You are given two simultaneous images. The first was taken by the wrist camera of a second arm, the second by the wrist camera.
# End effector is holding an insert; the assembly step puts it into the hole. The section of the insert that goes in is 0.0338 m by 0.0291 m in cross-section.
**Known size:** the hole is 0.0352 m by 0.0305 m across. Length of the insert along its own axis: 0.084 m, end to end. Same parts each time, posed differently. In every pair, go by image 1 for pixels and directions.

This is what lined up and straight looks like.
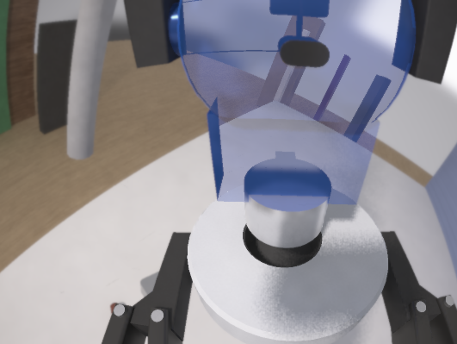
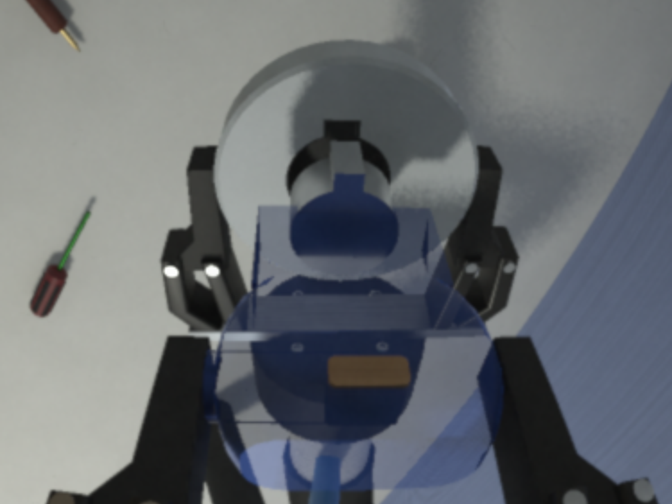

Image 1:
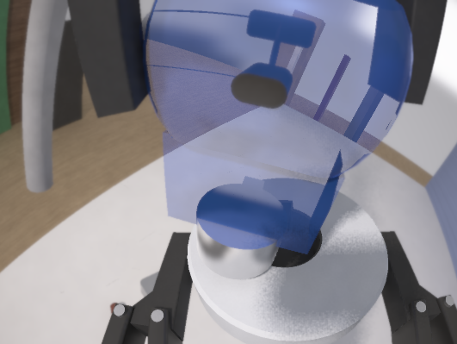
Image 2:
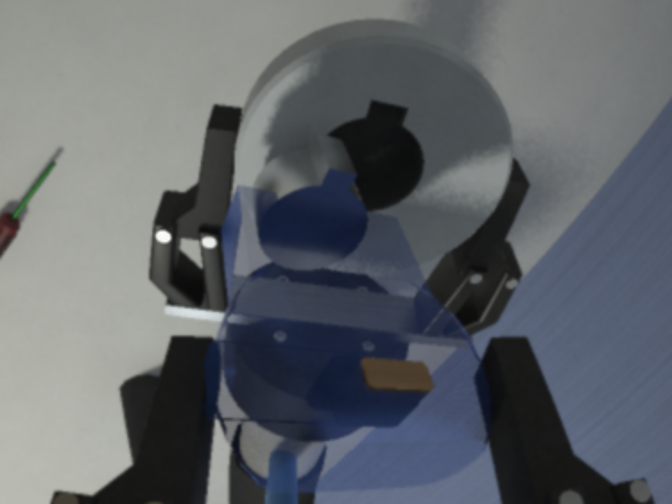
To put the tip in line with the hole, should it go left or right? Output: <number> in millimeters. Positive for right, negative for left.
17.6

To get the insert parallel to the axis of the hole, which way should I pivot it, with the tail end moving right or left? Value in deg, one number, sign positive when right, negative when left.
-10

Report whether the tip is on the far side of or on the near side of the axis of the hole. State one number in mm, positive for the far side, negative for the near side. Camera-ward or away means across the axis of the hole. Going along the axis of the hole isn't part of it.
-9.2

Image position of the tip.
[236, 246]

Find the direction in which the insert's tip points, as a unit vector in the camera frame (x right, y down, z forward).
[-0.18, 0.72, 0.67]
